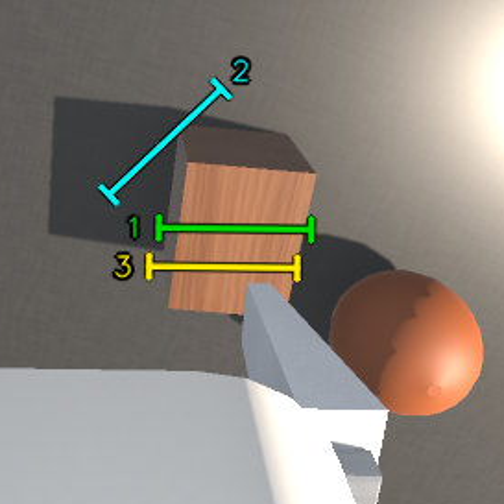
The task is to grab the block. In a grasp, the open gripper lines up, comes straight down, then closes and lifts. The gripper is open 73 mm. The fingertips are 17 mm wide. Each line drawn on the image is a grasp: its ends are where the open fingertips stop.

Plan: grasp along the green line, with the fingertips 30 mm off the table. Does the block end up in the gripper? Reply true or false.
true
